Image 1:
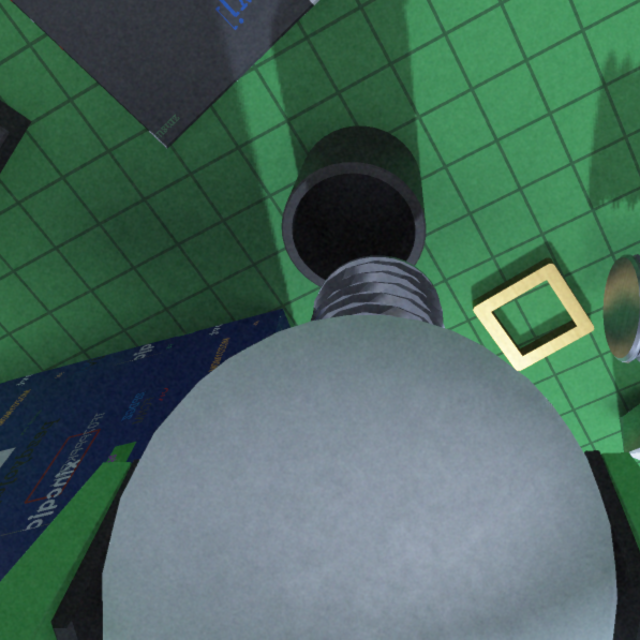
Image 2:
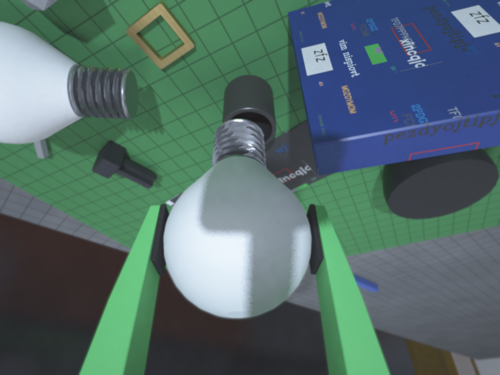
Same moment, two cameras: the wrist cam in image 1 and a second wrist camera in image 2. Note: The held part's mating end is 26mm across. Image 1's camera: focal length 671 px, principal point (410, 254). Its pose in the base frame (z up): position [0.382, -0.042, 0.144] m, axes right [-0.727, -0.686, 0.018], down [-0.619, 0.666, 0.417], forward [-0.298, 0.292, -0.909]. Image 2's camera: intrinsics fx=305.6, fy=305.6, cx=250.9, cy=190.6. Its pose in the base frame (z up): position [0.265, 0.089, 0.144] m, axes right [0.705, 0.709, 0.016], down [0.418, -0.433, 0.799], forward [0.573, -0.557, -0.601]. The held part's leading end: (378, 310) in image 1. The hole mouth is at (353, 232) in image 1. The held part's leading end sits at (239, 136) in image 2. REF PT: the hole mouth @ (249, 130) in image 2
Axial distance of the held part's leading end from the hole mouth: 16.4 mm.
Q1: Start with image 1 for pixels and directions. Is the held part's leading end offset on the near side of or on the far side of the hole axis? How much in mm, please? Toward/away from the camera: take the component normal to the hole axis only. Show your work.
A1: Image 1: leading end at (378, 310), hole at (353, 232)
Image 2: leading end at (239, 136), hole at (249, 130)
Let g be the gap along the axis, d the offset away from image 1's camera, and s the offset to the right in image 1
s ≈ 6.6 mm
In image 1 it looks 14.7 mm out along the axis: 0.39 g + 0.92 d - 0.05 s = 14.7
In image 2 it looks 3.2 mm out along the axis: 0.67 g - 0.74 d - 0.11 s = 3.2
Solving: g = 16.3 mm, d = 9.4 mm
Answer: 9.4 mm to the far side

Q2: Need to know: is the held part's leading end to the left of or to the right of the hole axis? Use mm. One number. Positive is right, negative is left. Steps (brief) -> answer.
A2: Leading end at (378, 310), hole at (353, 232)
Gap along the axis ≈ 16.4 mm
Pushed straight in, it lands at (380, 274)
Its miss has a component of 30.3 px right
Scale that way ≈ 4.58 px/mm
Offset = 30.3 / 4.58 = 6.6 mm
Answer: 6.6
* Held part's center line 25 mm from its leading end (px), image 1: (374, 384)
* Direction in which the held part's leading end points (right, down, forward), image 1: [-0.02, -0.42, 0.91]
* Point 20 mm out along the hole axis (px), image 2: (249, 155)
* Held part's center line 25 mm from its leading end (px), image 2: (239, 174)
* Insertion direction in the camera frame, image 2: [-0.02, -0.80, 0.60]
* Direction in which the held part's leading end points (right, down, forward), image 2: [-0.02, -0.80, 0.60]
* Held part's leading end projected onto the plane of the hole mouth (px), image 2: (239, 116)

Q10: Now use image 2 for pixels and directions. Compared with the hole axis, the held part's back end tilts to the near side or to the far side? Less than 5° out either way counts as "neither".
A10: neither

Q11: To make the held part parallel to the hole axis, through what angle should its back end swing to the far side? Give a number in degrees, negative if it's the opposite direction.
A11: 0
